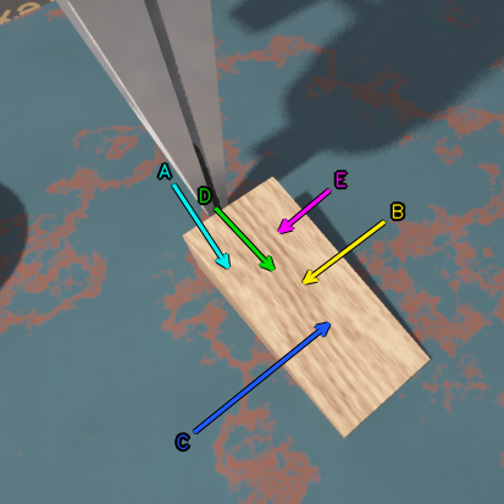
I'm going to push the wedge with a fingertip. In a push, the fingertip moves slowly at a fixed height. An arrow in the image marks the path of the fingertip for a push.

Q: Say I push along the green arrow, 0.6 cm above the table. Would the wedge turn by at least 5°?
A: No.
